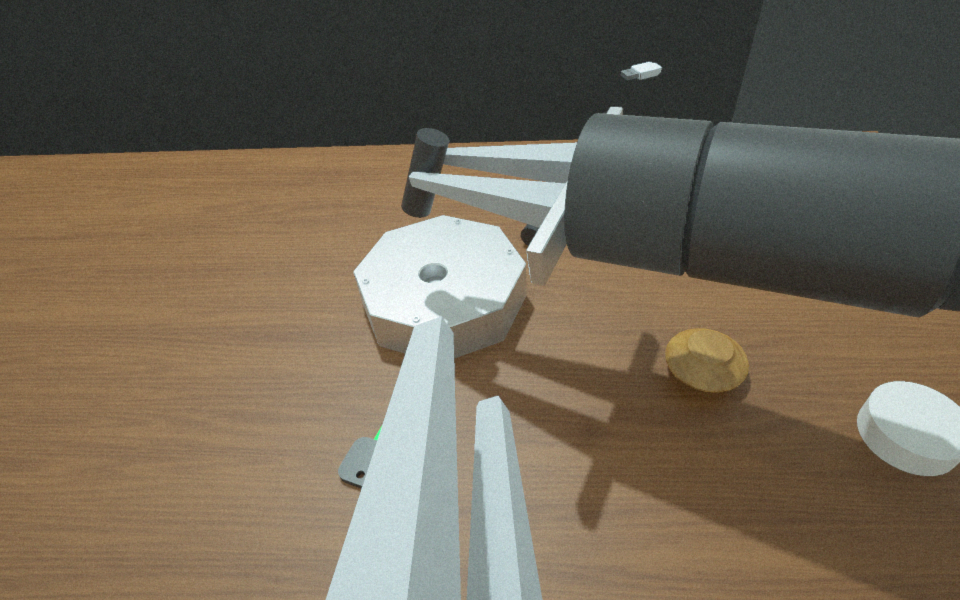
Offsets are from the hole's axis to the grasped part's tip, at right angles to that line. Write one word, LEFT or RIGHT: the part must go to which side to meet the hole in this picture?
RIGHT

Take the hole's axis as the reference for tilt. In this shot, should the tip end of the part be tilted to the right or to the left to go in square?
It should be tilted to the right.

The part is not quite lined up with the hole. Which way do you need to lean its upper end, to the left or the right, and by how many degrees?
To the left, 19°

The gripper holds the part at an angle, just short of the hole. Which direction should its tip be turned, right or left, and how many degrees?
Right, 19 degrees
